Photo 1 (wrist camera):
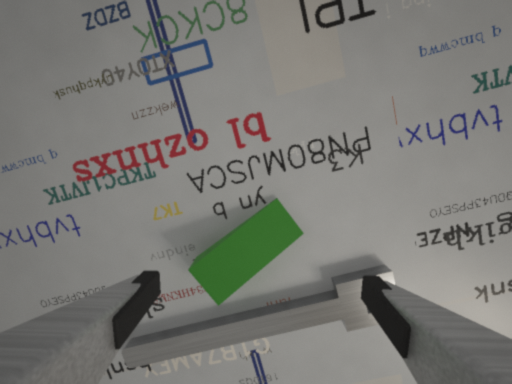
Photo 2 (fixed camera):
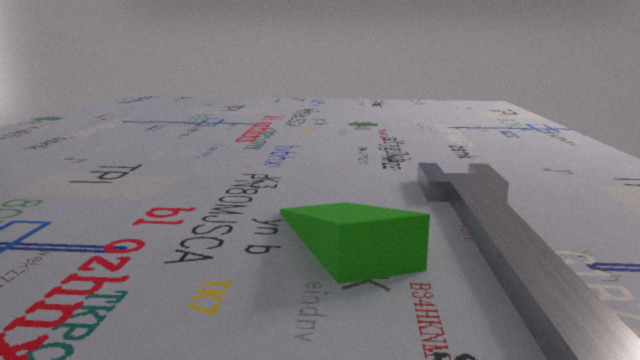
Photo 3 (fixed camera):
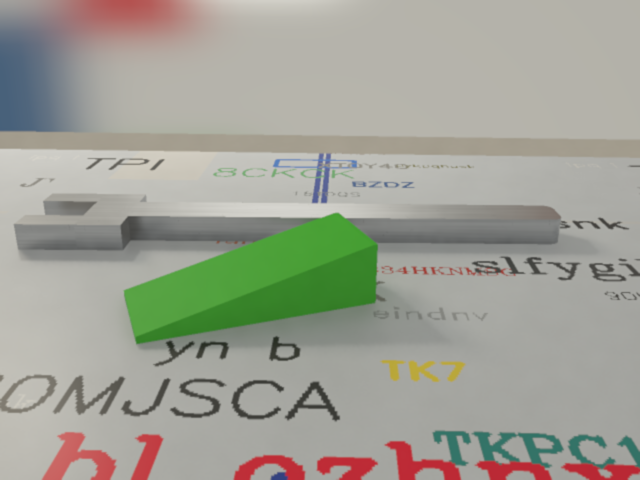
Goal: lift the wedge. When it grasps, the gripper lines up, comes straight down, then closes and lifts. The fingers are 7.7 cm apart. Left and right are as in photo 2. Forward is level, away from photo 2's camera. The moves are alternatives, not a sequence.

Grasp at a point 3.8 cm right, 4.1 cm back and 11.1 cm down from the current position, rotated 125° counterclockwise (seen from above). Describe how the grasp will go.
It's held firmly, and lifts cleanly.

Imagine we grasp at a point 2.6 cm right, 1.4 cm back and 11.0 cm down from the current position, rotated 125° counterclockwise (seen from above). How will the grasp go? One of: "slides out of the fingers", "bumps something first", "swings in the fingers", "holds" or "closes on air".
holds

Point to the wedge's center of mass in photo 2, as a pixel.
[352, 230]

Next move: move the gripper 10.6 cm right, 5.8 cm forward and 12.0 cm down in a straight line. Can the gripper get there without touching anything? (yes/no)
no

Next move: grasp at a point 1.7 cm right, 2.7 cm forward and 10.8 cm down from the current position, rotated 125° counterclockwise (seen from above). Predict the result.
The fingers miss it, and close on air.

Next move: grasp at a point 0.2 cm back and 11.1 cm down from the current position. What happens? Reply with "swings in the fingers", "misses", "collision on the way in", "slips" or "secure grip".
slips

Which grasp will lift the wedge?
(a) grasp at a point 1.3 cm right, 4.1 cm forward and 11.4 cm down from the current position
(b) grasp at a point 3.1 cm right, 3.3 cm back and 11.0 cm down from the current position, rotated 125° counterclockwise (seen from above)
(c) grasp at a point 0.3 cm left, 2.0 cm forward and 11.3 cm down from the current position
(b)

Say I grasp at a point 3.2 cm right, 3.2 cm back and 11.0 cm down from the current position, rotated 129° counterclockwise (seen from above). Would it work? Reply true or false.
true

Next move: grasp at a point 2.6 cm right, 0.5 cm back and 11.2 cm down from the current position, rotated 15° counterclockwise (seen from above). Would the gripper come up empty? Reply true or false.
true
